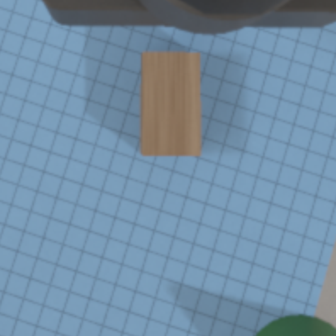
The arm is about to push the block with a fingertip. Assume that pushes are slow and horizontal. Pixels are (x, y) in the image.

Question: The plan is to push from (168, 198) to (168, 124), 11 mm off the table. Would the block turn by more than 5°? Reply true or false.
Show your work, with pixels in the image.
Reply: In the image, it goes mostly up.
The center of mass is at (169, 103).
The push's line passes through the center of mass.
Pushing up, through the center of mass, slides it with almost no turn.
Answer: false
